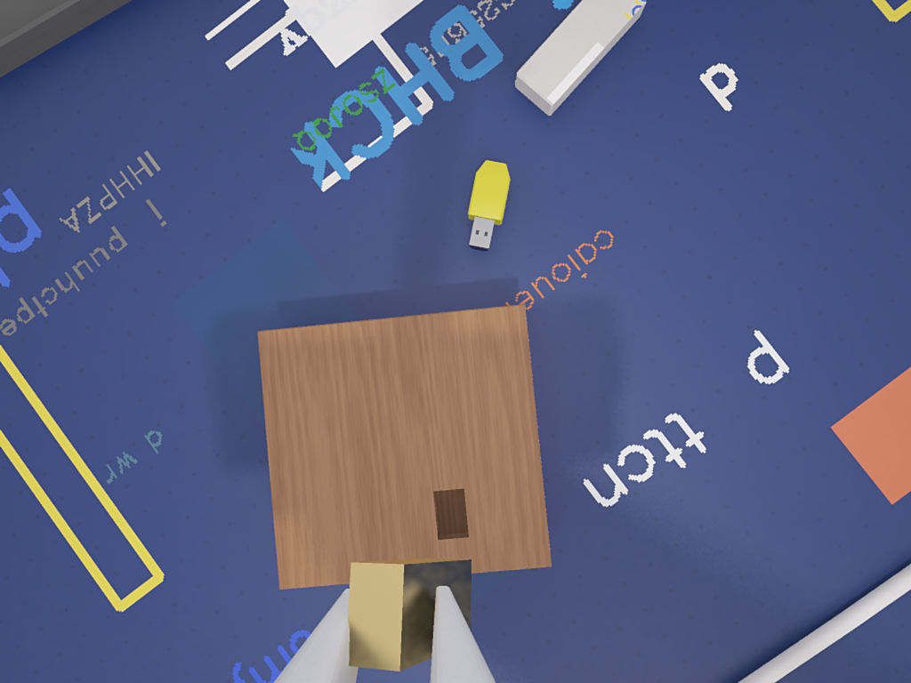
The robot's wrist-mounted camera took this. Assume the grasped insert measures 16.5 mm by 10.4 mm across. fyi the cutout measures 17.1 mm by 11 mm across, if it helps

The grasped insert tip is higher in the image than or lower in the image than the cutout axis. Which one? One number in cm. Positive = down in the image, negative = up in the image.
-0.2

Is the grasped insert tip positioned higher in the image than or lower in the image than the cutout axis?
higher

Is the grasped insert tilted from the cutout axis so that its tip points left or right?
right

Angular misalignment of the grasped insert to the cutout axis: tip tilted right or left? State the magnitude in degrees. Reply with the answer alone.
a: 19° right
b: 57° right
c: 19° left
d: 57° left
a

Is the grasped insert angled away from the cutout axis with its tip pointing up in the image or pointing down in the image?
down

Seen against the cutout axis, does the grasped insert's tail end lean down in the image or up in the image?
up

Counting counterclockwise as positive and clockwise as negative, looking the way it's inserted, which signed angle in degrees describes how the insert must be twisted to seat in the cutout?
3°

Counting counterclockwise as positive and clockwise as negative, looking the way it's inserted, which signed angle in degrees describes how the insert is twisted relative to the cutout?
-3°

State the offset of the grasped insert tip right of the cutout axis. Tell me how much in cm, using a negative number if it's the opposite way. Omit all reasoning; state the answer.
0.4
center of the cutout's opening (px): [451, 514]
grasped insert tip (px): [448, 599]
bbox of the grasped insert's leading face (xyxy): [425, 558, 471, 642]
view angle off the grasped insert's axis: 23°
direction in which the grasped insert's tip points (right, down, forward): [0.37, 0.28, 0.89]

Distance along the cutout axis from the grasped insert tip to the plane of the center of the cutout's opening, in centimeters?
Can't tell exactly from nearly end-on: roughly 7.6 to 10 cm. A look from the side would help.
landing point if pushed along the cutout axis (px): [462, 508]
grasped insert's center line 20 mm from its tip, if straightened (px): [442, 639]
